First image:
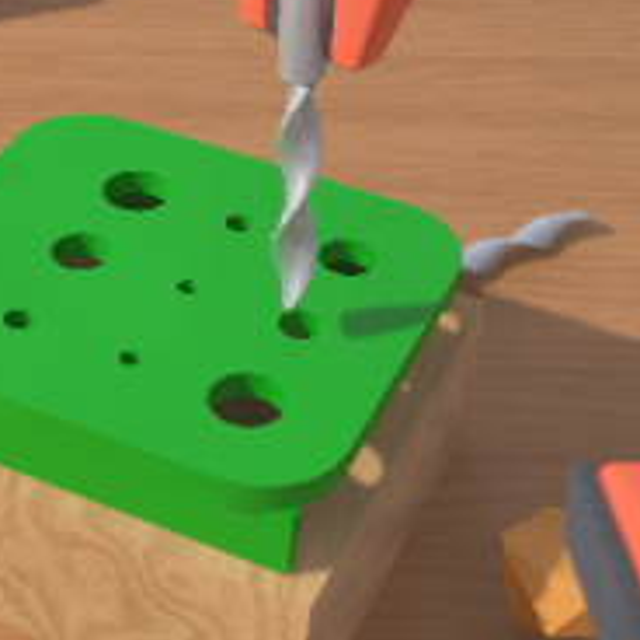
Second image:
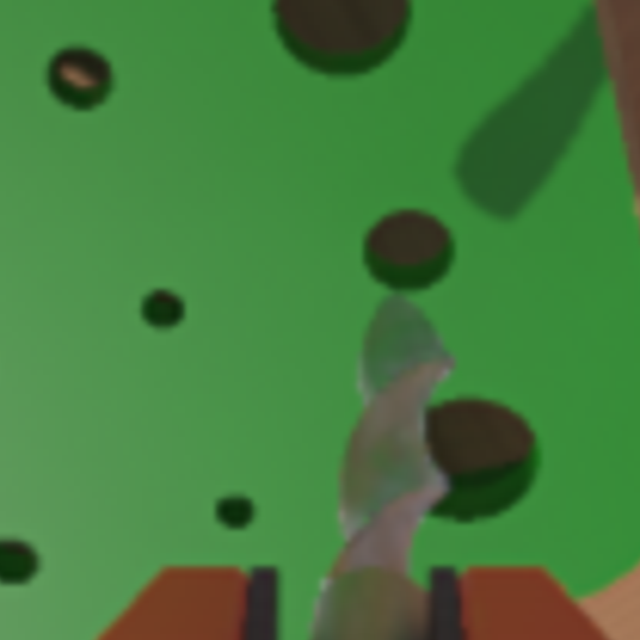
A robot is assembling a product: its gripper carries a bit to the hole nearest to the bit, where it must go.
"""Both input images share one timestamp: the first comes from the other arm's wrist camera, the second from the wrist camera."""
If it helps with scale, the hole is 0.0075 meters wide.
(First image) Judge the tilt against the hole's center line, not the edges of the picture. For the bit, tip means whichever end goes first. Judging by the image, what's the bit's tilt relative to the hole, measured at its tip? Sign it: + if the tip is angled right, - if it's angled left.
2°

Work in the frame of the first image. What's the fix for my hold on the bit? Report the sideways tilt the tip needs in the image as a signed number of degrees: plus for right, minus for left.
-2°

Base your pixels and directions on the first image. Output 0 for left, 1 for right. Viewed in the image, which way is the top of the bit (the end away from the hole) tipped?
0

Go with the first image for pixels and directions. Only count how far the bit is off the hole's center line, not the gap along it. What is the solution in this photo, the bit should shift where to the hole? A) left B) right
B

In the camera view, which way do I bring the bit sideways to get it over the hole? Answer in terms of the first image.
To the right

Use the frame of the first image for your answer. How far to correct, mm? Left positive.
-1.7 mm

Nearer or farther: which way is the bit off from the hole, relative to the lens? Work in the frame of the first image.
Nearer

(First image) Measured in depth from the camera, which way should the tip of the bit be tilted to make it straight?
Away from the camera

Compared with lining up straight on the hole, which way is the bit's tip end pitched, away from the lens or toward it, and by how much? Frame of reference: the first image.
Toward the lens, 5°

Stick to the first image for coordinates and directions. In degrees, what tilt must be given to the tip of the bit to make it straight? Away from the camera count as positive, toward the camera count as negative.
+5°
